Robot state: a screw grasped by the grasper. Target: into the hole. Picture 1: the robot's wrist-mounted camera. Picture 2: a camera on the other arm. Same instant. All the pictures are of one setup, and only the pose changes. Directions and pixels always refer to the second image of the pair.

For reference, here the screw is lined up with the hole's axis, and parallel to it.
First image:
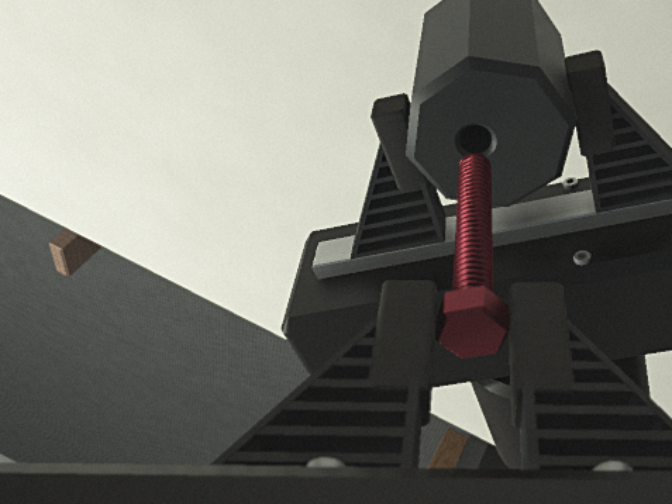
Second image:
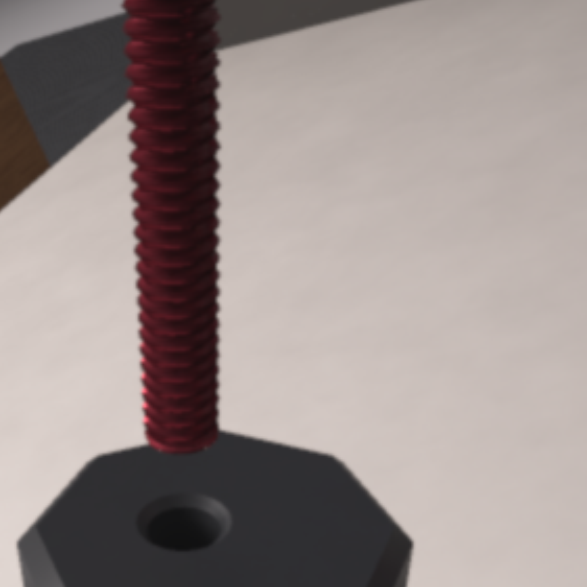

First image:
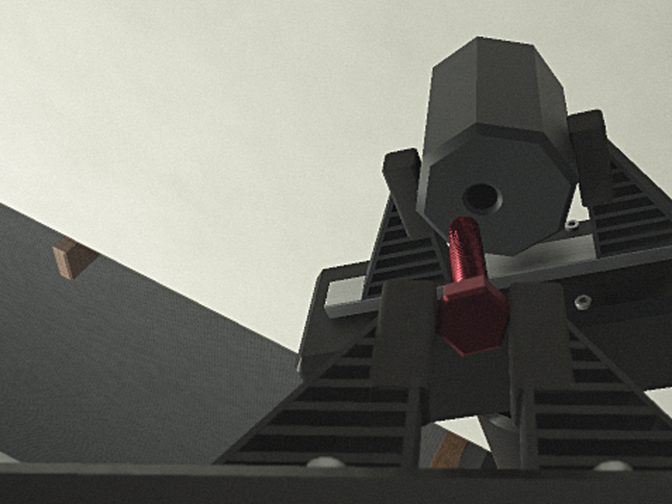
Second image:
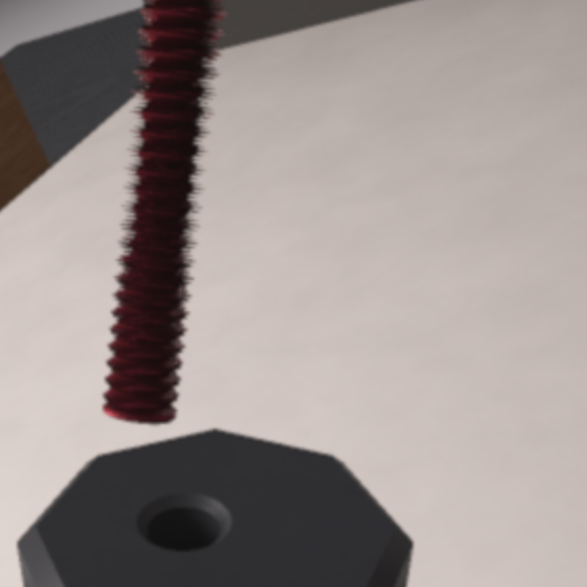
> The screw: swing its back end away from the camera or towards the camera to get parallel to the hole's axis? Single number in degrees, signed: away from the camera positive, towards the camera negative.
-19

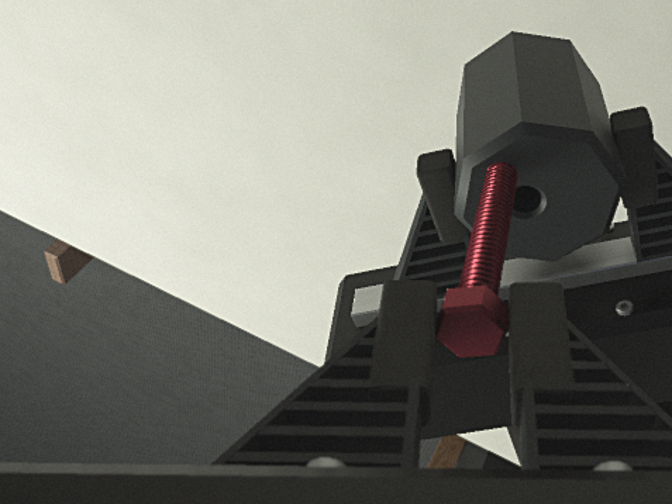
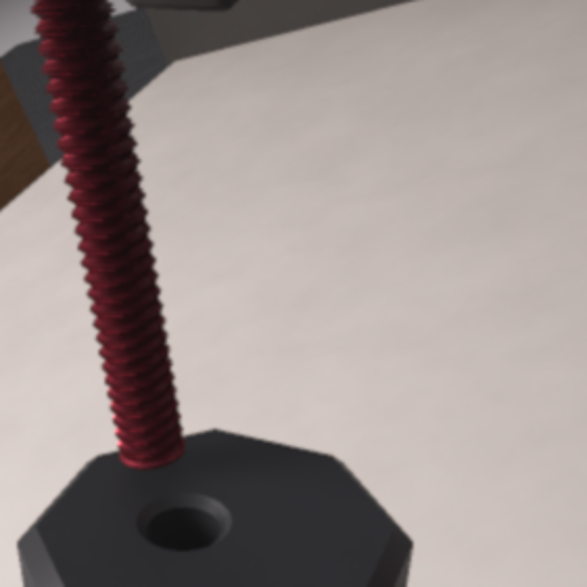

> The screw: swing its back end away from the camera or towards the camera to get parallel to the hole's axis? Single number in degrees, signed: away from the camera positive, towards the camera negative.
-5
